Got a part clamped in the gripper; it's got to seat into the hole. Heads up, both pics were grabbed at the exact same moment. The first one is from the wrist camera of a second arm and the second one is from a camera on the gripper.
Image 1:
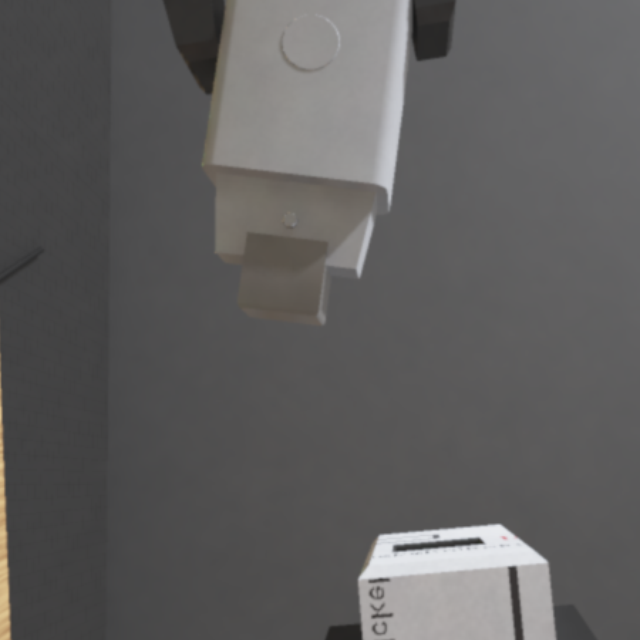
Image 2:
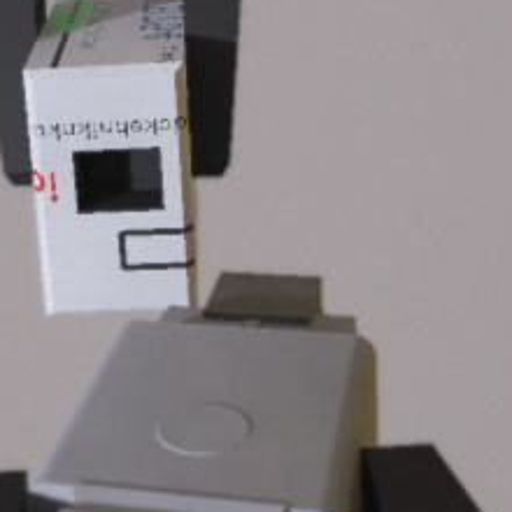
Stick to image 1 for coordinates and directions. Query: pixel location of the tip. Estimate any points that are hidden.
(282, 316)

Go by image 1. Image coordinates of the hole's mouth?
(437, 544)

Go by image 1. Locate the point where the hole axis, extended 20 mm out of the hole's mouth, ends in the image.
(424, 393)

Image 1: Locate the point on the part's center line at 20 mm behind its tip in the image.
(301, 177)

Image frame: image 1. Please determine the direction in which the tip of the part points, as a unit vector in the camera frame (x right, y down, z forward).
[-0.12, 0.99, -0.09]

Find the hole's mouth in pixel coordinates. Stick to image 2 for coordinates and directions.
(118, 180)

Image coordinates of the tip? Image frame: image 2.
(272, 306)

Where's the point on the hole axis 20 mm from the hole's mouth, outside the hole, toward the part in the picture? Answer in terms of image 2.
(109, 240)

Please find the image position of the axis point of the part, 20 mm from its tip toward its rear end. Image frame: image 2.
(241, 399)

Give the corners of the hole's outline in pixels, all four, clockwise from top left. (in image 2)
(74, 153), (158, 149), (162, 208), (79, 211)

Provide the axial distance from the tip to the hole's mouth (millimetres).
32.5 mm

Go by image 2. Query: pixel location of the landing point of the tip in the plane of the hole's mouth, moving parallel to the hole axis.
(258, 197)

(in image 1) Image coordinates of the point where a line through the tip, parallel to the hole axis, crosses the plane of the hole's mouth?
(299, 554)

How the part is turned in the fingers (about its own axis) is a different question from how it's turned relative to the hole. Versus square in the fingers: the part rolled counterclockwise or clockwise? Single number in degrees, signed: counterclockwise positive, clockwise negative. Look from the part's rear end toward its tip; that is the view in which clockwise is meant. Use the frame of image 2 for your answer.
0

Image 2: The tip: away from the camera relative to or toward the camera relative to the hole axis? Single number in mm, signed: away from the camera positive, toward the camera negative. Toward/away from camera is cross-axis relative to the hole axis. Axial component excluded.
+1.9

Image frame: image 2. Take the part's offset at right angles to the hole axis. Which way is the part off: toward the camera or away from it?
Away from the camera, 1.9 mm.

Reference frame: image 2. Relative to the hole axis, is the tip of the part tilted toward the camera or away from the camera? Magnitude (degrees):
toward, 1°

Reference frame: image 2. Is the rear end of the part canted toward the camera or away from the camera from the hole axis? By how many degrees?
away, 1°

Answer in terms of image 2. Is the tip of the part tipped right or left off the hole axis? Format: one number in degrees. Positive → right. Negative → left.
+12

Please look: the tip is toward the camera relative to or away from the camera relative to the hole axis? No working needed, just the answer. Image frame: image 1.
away

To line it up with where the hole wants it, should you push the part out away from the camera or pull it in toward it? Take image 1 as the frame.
Pull in
